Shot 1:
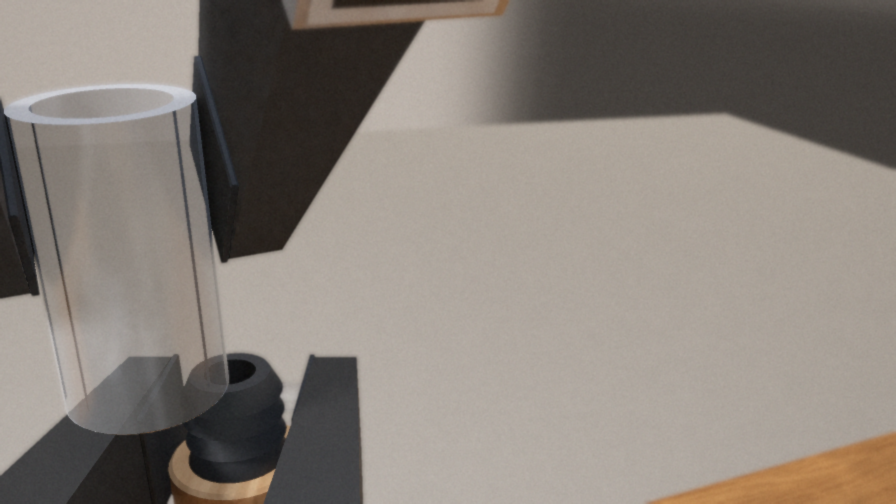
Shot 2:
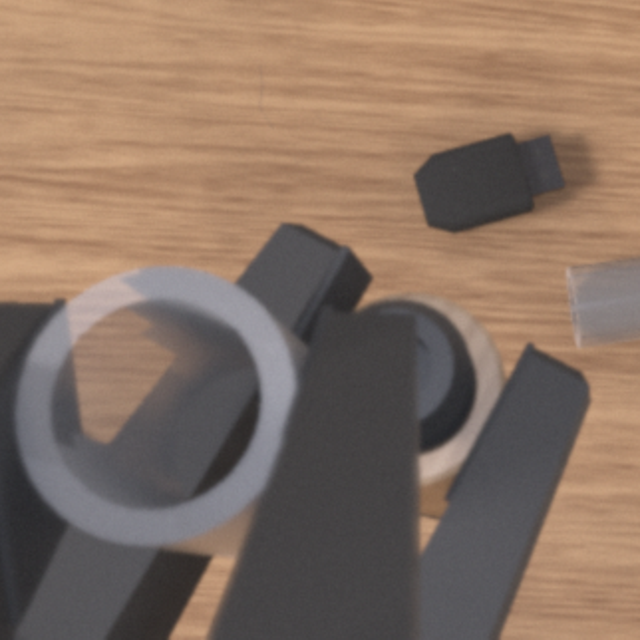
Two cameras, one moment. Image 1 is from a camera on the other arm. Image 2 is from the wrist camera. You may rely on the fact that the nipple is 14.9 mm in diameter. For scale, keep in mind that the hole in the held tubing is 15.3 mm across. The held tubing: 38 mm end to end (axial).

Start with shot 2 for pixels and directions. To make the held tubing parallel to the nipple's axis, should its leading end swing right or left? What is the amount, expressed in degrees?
0°
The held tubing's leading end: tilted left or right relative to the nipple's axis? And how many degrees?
0°
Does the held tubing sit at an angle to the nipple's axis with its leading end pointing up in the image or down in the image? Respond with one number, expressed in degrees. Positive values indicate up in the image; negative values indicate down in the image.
1
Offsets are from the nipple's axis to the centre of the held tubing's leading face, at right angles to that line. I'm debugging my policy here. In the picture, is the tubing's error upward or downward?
Downward
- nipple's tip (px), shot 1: [230, 371]
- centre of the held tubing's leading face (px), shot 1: [149, 390]
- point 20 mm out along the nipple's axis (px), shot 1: [216, 244]
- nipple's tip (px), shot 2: [394, 367]
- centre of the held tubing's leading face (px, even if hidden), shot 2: [256, 448]
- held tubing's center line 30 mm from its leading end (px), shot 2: [181, 414]
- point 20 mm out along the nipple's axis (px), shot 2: [370, 333]
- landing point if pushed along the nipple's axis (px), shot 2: [265, 453]
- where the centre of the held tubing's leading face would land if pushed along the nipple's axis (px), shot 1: [154, 422]
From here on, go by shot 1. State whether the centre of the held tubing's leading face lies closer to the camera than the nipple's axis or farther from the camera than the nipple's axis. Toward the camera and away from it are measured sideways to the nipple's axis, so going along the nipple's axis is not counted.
closer
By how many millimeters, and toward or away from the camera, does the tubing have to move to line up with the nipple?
10.1 mm away from the camera.
